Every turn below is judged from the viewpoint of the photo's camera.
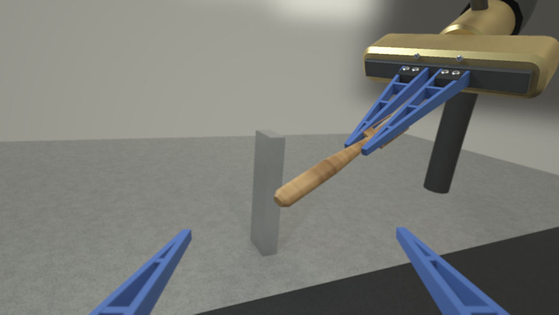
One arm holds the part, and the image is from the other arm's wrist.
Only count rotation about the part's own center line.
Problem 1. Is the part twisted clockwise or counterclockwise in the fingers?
clockwise
